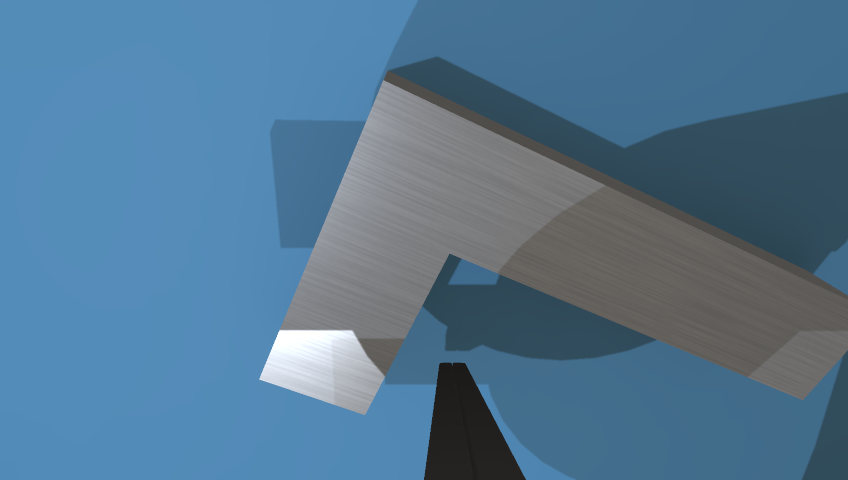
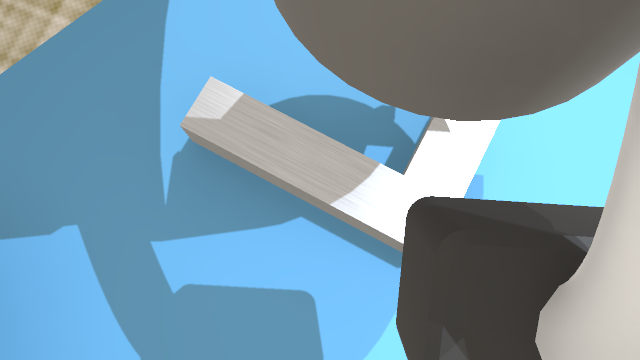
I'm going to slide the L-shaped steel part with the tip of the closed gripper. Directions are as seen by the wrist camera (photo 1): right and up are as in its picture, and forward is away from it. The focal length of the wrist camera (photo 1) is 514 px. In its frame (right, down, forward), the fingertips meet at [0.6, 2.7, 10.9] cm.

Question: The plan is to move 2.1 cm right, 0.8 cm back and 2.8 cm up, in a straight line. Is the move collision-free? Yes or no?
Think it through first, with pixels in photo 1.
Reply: Path of the gripper's tip: [451, 369] to [562, 237]
Height above the table: 0.6 cm to 0.4 cm
After 2.4 cm, a finger hits the L-shaped steel part at [563, 298].
Answer: No
